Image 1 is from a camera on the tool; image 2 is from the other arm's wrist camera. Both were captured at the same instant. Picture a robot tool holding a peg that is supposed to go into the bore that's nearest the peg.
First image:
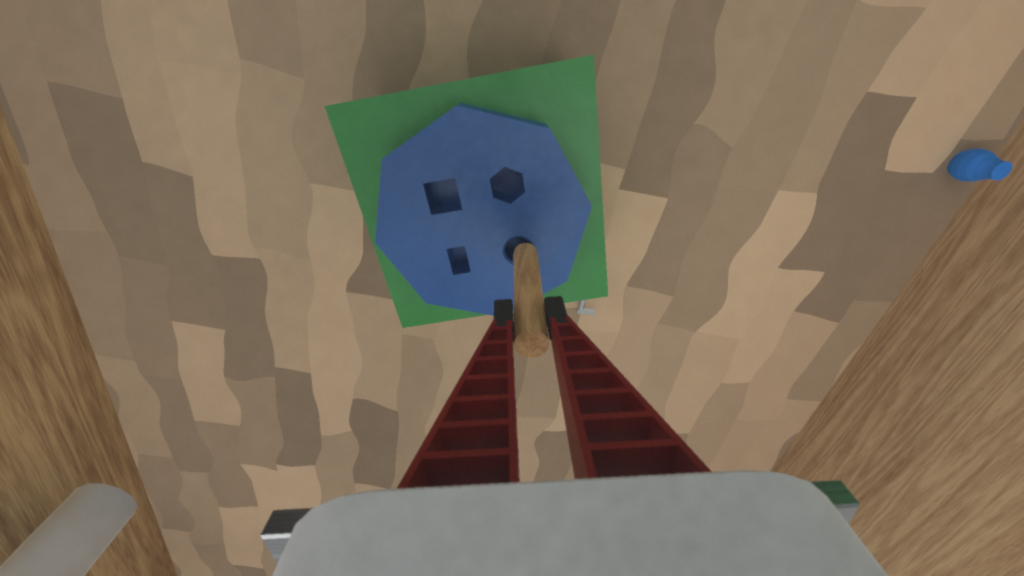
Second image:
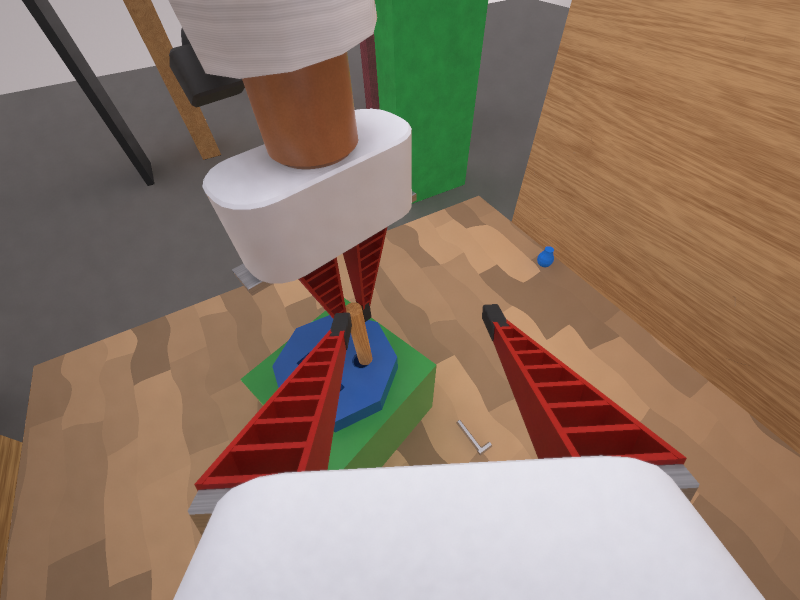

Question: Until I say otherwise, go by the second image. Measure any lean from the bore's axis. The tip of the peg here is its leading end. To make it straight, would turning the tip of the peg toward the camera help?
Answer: Yes
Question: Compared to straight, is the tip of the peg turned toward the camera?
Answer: No
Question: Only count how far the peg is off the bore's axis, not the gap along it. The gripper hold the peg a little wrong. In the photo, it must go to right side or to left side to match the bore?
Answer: Left side
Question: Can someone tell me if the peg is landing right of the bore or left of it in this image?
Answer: It's landing right of it.
